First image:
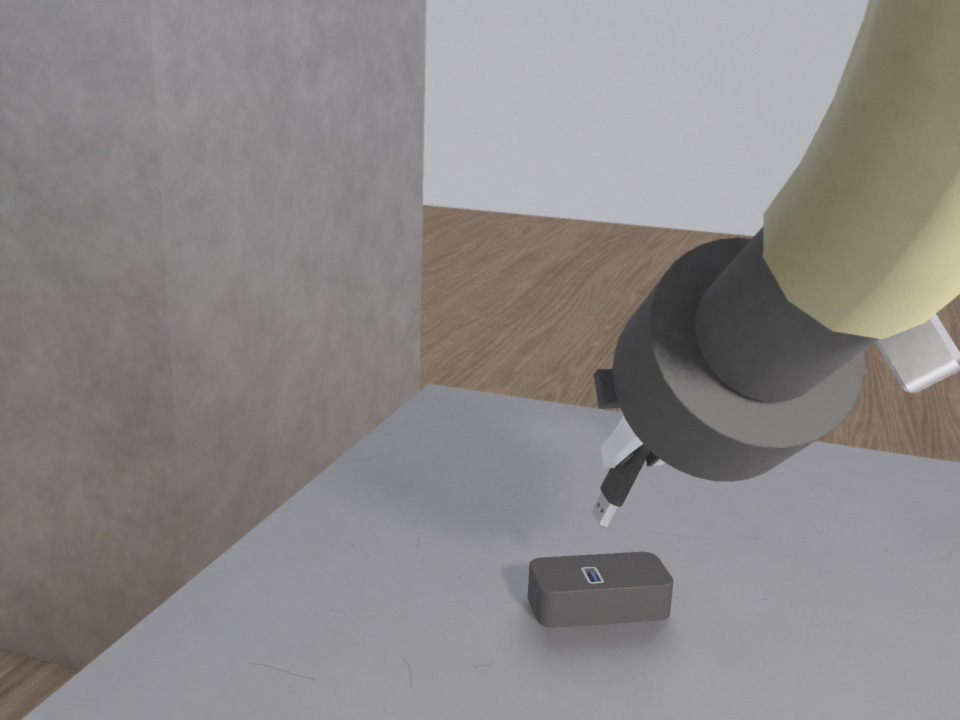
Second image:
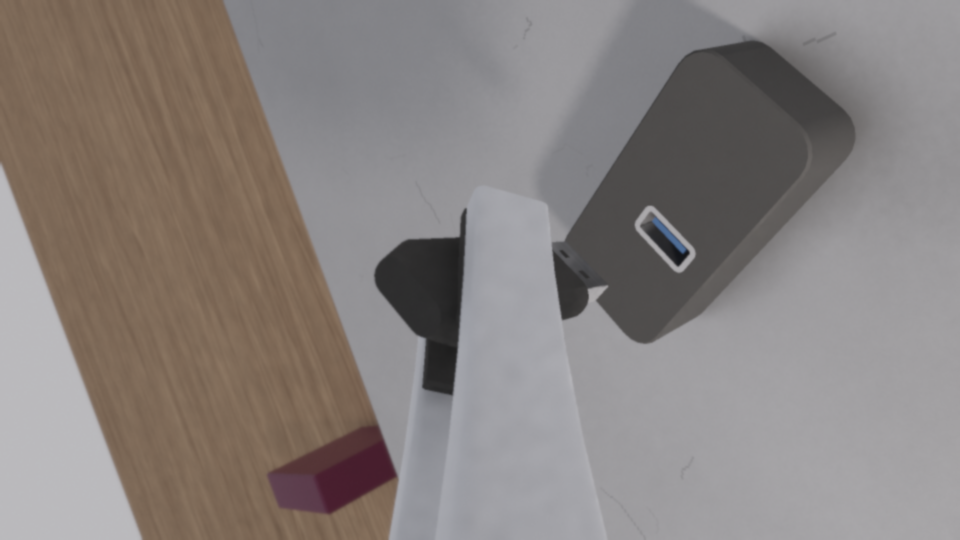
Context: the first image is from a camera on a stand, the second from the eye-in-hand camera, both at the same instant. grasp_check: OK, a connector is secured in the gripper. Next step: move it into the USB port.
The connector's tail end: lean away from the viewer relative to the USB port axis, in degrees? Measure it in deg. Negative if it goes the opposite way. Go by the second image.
-21
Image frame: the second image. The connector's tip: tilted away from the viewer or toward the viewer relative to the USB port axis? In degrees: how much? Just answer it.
away, 21°
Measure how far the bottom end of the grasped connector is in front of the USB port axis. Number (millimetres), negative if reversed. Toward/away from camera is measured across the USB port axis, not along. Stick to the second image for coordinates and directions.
1.0
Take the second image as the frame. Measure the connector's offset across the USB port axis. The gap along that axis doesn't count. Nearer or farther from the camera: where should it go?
farther
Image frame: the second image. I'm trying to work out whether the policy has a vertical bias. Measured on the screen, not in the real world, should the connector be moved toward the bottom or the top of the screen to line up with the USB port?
Bottom
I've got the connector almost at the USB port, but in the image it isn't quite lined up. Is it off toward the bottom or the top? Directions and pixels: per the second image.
top
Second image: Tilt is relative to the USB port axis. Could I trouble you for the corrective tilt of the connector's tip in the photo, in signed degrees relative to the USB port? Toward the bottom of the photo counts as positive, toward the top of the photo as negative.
-6°
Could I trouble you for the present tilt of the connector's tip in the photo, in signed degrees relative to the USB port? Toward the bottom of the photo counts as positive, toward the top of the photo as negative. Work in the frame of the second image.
+6°
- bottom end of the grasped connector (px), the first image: (599, 519)
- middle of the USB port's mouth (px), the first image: (592, 575)
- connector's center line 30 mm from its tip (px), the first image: (627, 463)
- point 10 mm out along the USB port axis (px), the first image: (593, 555)
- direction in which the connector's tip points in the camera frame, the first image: [-0.40, 0.88, 0.26]
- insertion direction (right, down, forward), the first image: [-0.03, 0.95, 0.31]
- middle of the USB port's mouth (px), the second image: (664, 238)
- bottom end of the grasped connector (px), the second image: (579, 271)
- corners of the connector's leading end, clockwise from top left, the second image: (565, 240), (609, 285), (593, 302), (551, 257)
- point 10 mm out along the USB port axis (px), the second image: (635, 251)
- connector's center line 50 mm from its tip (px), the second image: (419, 294)
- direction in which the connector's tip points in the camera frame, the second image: [0.53, -0.06, 0.85]
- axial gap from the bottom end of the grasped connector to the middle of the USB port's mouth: 28.0 mm
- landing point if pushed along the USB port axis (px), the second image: (666, 233)
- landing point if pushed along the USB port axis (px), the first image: (594, 574)
